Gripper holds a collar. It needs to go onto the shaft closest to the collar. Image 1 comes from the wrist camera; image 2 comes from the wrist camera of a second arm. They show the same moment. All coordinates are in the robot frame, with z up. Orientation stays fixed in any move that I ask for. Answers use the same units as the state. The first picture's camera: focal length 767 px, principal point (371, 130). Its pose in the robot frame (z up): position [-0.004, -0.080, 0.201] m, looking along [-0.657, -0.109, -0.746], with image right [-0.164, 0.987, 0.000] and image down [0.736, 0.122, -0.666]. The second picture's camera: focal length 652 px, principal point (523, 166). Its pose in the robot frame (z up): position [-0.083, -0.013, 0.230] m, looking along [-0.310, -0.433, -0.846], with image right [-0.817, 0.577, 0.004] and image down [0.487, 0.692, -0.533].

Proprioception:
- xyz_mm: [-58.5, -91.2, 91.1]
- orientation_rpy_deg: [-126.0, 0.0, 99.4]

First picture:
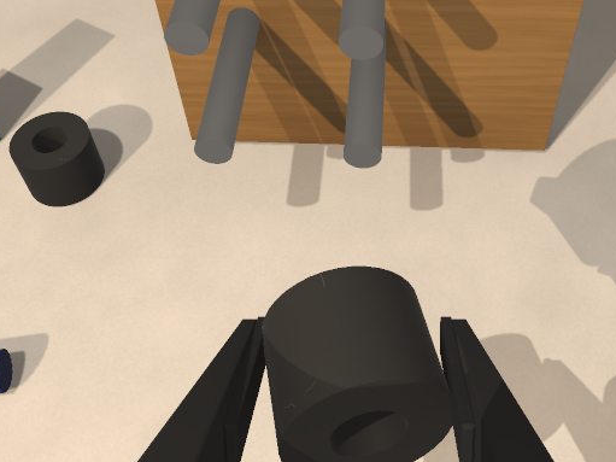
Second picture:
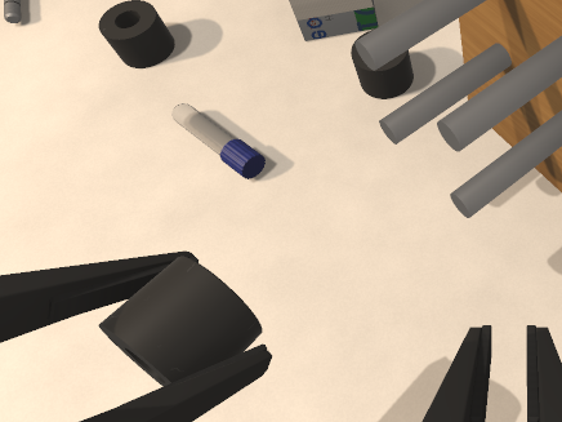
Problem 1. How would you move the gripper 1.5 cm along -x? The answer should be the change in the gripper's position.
[-15.0, 0.0, 0.0]
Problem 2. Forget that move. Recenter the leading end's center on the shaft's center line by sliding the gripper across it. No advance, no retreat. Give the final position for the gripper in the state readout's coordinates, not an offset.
[-58.5, -91.2, 90.1]
